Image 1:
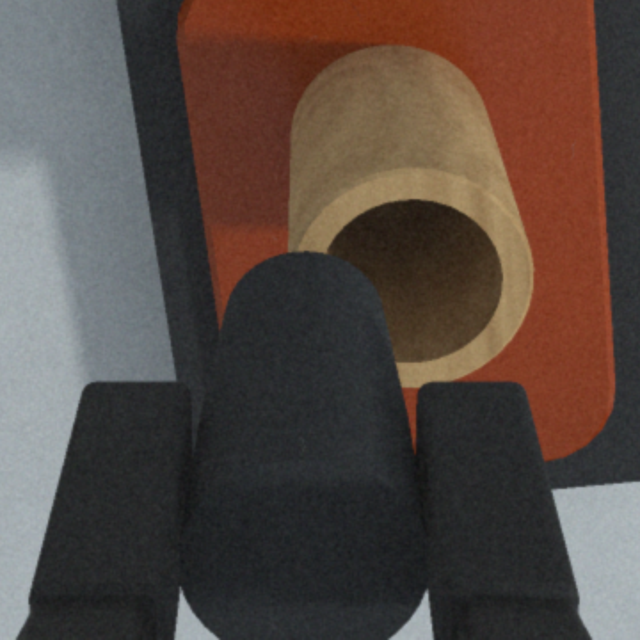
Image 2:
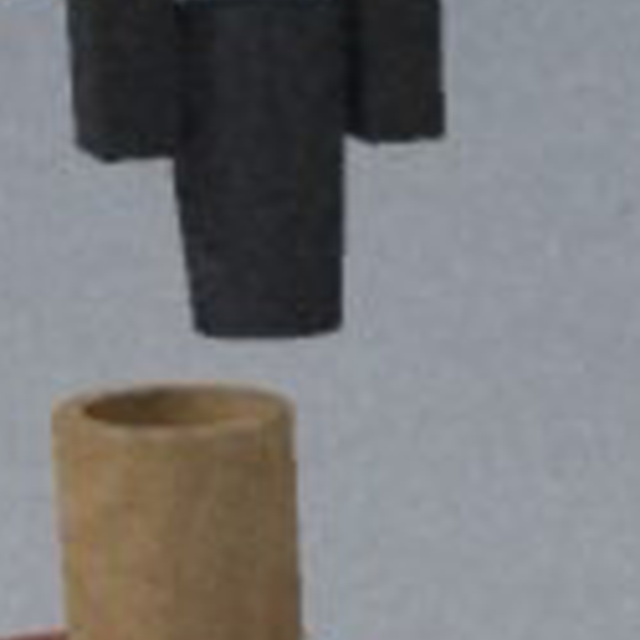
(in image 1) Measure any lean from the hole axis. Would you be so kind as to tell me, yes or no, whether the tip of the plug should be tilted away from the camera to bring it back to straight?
Yes
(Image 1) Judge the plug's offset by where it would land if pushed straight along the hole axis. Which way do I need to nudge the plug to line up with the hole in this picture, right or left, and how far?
Right, 10 mm
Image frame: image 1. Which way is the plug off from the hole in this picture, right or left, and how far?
Left, 10 mm
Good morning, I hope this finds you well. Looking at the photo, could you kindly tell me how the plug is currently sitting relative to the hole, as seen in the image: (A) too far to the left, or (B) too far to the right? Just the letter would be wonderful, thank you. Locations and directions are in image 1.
A
